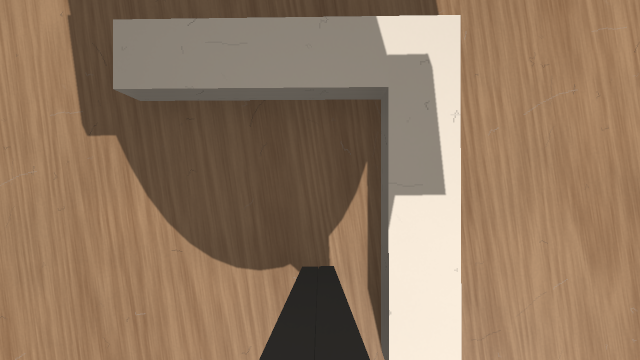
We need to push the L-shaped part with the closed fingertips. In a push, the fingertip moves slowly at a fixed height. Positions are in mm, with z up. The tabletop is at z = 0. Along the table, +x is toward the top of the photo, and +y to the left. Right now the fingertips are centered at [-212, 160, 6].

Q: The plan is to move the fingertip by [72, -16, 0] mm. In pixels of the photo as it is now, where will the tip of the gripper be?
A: [370, 44]

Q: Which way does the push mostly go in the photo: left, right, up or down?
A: up

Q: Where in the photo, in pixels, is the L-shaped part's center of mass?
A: [345, 135]

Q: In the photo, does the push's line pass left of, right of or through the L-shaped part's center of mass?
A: Through it

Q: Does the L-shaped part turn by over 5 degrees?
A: No.

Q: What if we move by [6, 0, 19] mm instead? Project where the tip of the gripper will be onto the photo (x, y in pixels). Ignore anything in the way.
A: [316, 272]
